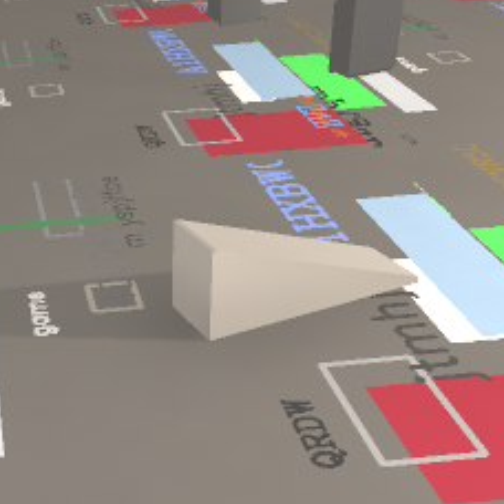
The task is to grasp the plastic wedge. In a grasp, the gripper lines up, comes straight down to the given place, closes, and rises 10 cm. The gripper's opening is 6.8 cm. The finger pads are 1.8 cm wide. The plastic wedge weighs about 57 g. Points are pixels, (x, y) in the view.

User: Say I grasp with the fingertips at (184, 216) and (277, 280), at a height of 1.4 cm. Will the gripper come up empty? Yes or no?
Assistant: Yes
